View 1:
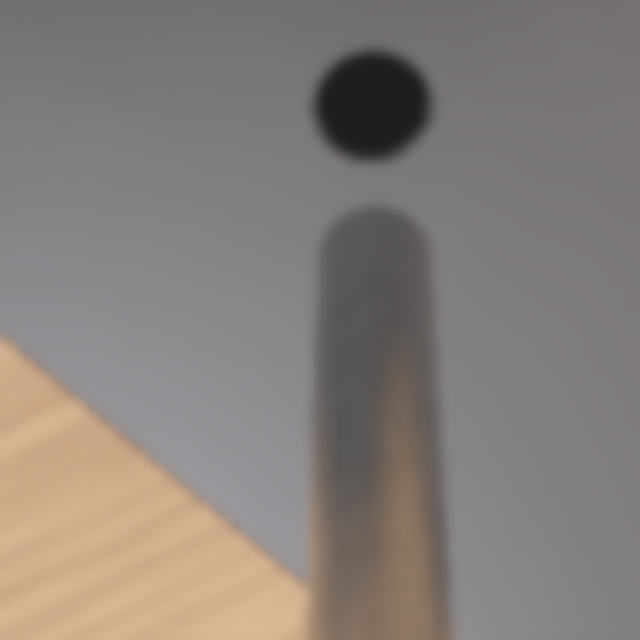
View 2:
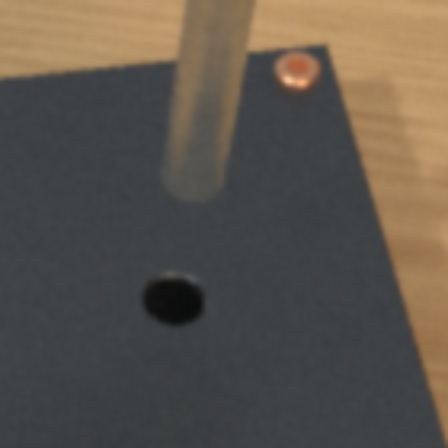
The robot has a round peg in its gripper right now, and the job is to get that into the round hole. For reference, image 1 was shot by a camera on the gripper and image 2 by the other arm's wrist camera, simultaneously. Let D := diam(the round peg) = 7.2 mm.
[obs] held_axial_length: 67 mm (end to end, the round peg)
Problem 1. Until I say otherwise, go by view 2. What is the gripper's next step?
It's lined up and straight, so slide it straight in.
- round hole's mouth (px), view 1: [372, 106]
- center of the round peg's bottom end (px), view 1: [375, 260]
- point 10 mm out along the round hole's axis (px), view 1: [373, 164]
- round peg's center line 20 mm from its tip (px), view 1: [377, 413]
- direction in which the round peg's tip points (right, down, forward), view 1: [-0.03, -0.23, 0.97]
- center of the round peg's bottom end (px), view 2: [192, 177]
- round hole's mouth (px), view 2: [174, 299]
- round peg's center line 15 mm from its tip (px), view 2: [206, 89]
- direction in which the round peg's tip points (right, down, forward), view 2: [0.04, 0.52, 0.85]
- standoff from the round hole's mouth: 24.2 mm
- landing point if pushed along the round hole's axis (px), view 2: [173, 300]
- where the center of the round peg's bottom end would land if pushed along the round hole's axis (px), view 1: [373, 110]
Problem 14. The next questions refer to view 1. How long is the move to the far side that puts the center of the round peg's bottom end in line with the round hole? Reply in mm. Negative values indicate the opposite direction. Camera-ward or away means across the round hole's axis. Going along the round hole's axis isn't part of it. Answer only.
-0.2
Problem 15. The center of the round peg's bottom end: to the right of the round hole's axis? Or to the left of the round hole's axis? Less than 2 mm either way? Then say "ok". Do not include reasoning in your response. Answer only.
ok
